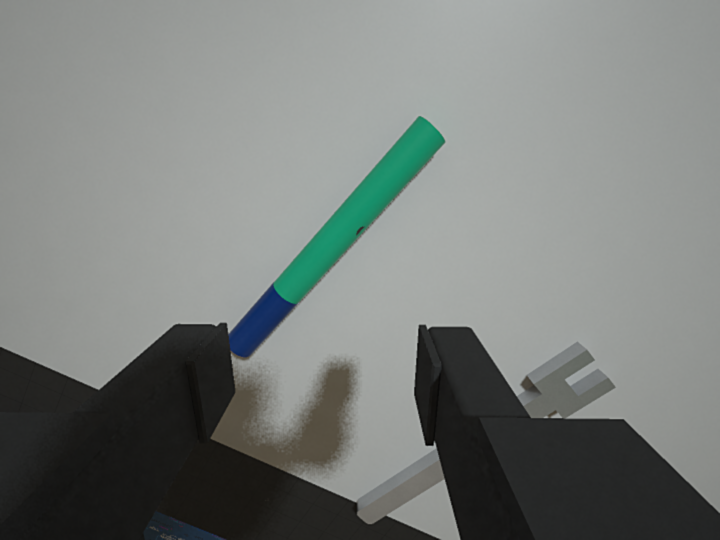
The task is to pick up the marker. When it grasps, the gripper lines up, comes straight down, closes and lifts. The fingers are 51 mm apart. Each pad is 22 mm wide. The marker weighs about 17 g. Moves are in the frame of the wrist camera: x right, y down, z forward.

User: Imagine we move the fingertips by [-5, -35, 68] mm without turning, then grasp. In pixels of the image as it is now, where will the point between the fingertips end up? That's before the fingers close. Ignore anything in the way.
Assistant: [329, 247]

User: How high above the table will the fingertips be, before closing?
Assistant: 6 mm

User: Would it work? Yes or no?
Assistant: Yes

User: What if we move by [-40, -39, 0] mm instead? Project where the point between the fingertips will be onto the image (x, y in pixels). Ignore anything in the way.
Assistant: [179, 218]

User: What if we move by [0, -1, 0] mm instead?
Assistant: [323, 355]

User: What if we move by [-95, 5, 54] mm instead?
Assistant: [121, 338]

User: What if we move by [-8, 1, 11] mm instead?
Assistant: [303, 353]
